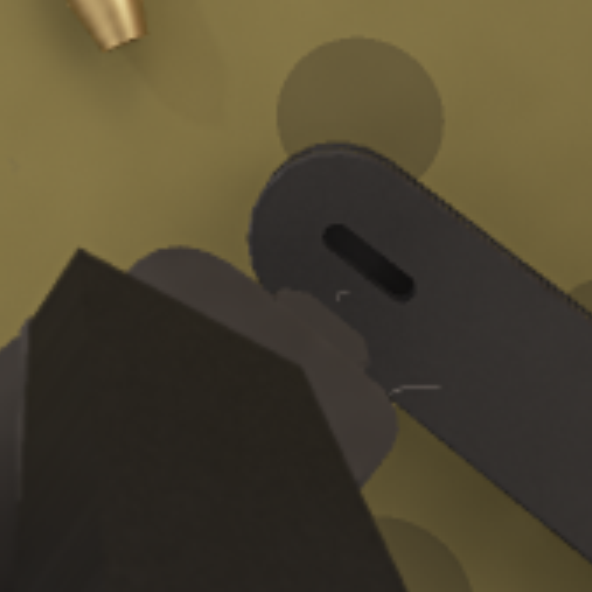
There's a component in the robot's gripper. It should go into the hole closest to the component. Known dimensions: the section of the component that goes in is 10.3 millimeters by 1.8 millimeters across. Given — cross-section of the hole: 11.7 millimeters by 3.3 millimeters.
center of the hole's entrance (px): (368, 262)
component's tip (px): (332, 320)
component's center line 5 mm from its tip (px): (315, 334)

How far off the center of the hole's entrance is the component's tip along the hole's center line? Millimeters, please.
Hard to tell when looking along the axis: probably 17 to 35 mm. A side view would help.
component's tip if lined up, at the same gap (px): (372, 301)
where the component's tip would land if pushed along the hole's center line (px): (335, 278)

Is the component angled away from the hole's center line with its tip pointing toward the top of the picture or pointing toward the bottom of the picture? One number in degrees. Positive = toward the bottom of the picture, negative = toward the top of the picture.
-6.4

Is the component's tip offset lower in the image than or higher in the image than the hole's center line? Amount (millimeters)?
2 mm lower

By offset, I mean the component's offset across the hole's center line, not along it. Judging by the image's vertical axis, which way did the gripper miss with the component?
Down

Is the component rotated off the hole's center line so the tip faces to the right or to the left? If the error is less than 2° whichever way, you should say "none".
right

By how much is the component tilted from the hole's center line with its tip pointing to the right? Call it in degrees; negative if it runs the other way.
17.5
